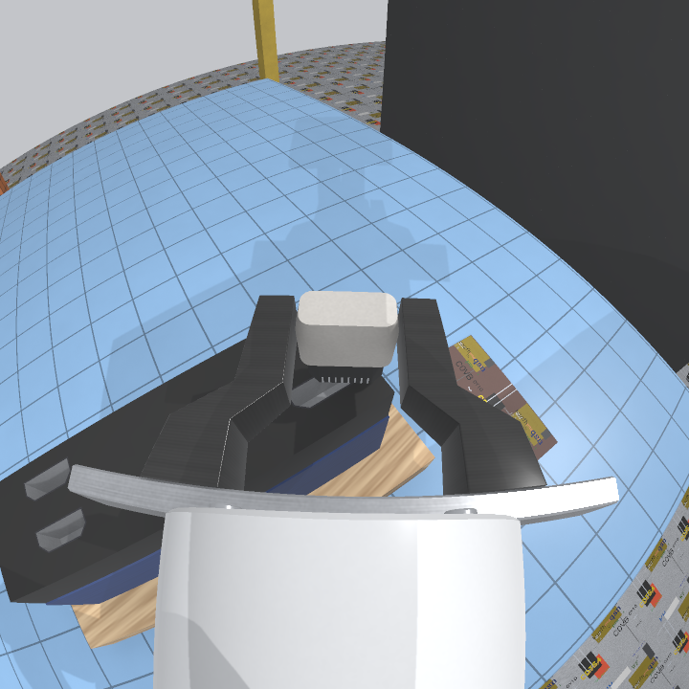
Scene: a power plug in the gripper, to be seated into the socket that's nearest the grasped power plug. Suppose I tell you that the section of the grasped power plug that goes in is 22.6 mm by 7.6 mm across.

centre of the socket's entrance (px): [324, 384]
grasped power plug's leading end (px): [345, 372]
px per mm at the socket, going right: 3.2
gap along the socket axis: 3.4 mm
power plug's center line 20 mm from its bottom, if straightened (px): [346, 335]
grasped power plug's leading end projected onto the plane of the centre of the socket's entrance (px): [345, 377]
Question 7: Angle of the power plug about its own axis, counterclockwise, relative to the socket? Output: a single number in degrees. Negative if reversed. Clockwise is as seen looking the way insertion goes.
-35
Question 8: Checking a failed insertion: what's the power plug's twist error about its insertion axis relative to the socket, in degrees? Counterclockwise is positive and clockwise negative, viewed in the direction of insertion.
-35°
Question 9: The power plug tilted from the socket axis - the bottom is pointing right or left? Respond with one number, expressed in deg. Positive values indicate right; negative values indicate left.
0
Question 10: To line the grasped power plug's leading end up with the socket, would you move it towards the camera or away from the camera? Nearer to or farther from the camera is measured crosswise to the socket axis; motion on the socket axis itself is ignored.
towards
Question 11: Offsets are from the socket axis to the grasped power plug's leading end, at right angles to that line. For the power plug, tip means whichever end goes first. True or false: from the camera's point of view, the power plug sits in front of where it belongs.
False
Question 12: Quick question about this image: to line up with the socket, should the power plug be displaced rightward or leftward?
It should be displaced leftward.
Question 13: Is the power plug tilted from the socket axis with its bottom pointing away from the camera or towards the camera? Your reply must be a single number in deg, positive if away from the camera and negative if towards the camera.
3
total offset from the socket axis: 7.1 mm
